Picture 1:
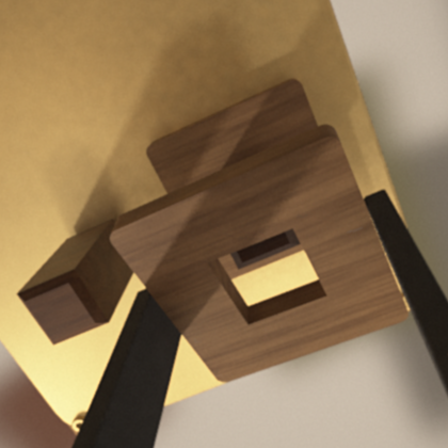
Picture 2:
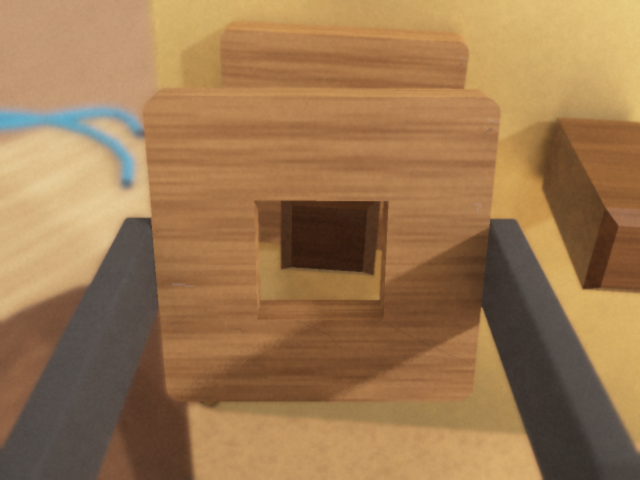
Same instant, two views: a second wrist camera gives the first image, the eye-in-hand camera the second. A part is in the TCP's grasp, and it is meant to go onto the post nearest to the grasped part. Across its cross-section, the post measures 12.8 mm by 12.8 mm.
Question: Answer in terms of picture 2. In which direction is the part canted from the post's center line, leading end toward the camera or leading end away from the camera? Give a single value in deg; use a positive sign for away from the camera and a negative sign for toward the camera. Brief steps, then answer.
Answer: If it were straight, the part would be seen about 33° from end-on
It's seen about 22° from end-on
Its back end leans 33 - 22 = 11° toward the camera, so its leading end points away from the camera
So: 11
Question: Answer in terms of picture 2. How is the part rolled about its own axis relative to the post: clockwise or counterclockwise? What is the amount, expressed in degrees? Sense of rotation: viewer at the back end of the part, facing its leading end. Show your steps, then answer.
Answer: Across its leading end, its midline runs from [163, 244] to [476, 245]
Matched to the post, that would run from [163, 240] to [475, 249]
So it's rolled about 2° counterclockwise
So: counterclockwise, 2 degrees
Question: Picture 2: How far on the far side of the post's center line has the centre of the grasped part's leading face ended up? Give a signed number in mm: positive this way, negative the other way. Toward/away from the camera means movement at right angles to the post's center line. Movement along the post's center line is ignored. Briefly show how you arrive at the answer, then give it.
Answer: Picture 2: leading end at [320, 244], post at [328, 239]
Picture 1: leading end at [267, 261], post at [255, 231]
Let g be the gap along the axis, d the offset away from picture 2's camera, and s the offset to the right in picture 2
s ≈ -0.9 mm
In picture 2 it looks 0.7 mm out along the axis: 0.54 g + 0.84 d + 0.01 s = 0.7
In picture 1 it looks 5.3 mm out along the axis: 0.35 g - 0.89 d + 0.3 s = 5.3
Solving: g = 6.9 mm, d = -3.6 mm
So: -3.6
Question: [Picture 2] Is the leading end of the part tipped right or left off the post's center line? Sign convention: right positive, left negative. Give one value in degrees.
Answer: -4
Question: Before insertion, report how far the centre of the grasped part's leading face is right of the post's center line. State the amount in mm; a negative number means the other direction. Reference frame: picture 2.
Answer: -0.9
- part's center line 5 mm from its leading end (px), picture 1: [268, 279]
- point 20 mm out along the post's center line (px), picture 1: [256, 279]
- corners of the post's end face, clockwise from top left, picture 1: [220, 218], [269, 197], [289, 243], [242, 262]
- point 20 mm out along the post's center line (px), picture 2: [316, 339]
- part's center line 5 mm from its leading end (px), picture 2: [320, 261]
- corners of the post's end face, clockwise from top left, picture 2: [292, 205], [367, 210], [362, 272], [291, 267]
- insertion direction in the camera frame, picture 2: [0.07, -0.53, 0.84]
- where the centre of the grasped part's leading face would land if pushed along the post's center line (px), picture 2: [324, 215]
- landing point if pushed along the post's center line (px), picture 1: [266, 246]
